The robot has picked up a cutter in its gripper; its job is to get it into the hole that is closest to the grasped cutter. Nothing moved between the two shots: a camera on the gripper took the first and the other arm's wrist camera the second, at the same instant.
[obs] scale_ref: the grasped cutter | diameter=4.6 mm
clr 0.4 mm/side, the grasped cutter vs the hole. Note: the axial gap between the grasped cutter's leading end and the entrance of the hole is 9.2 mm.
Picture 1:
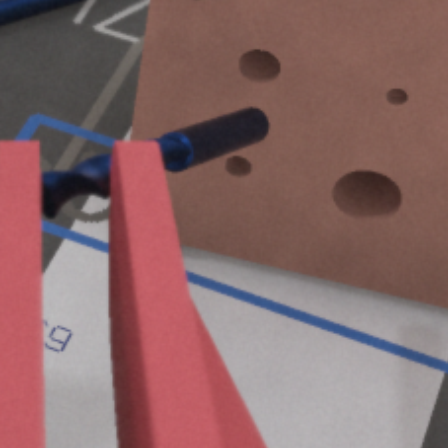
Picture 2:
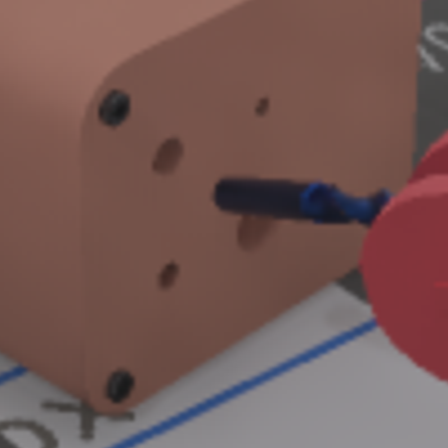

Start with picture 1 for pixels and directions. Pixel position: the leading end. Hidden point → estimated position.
(253, 124)
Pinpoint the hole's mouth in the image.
(259, 66)
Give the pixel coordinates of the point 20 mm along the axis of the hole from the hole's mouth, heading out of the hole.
(231, 167)
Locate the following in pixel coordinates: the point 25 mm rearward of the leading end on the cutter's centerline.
(171, 153)
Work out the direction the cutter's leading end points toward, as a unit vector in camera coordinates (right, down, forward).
[0.49, -0.18, 0.85]
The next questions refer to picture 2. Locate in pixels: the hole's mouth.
(168, 157)
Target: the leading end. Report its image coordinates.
(228, 194)
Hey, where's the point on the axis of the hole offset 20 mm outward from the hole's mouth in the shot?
(289, 217)
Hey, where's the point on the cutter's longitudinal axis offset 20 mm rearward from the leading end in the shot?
(302, 201)
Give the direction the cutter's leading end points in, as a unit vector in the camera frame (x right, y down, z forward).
[-0.38, 0.02, 0.92]
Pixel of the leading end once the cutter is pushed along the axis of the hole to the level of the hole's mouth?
(174, 167)
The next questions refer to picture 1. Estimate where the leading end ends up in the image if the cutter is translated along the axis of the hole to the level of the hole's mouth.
(265, 79)
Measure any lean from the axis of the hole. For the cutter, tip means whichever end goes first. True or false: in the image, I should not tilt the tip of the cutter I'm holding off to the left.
False
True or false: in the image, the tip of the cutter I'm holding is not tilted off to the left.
True
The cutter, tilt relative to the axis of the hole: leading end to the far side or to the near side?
Far side
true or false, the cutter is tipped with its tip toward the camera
false
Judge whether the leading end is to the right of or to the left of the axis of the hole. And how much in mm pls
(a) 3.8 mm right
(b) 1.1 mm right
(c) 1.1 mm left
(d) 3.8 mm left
b
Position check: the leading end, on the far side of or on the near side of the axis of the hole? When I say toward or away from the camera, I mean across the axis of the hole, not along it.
Far side
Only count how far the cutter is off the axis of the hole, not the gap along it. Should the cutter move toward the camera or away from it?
toward
